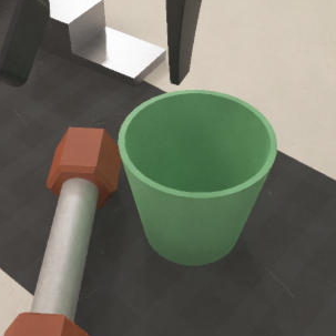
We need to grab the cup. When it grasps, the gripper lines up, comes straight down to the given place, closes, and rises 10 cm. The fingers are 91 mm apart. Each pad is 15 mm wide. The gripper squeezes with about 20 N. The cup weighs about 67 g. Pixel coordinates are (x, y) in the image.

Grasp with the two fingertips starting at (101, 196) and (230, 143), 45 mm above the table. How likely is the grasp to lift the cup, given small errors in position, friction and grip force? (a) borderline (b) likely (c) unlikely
c
